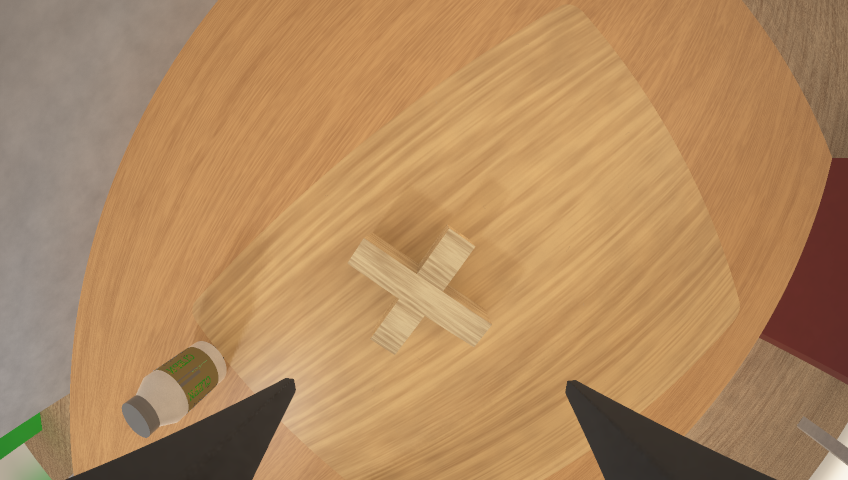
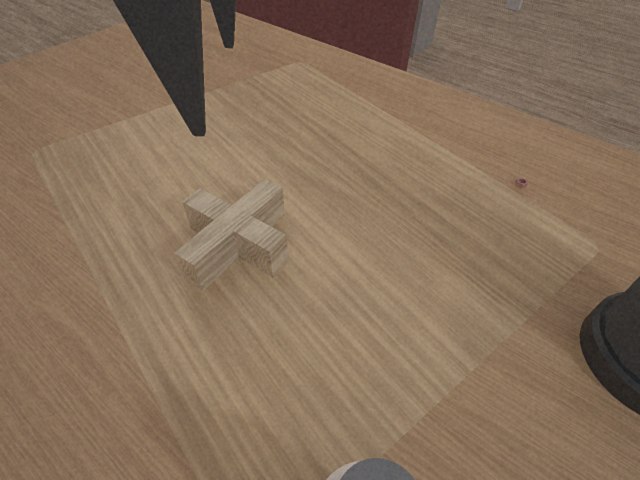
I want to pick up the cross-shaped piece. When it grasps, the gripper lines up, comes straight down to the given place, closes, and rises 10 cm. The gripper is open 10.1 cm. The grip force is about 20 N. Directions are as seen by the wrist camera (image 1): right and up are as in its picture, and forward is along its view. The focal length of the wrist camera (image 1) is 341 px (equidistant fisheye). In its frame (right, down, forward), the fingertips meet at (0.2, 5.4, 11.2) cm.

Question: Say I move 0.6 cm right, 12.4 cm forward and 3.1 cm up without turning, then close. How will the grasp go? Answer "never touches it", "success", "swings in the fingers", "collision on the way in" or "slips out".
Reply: success

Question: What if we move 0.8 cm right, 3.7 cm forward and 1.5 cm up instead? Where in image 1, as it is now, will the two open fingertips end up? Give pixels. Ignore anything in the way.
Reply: (337, 324) and (554, 323)

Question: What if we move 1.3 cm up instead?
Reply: (291, 352) and (569, 354)
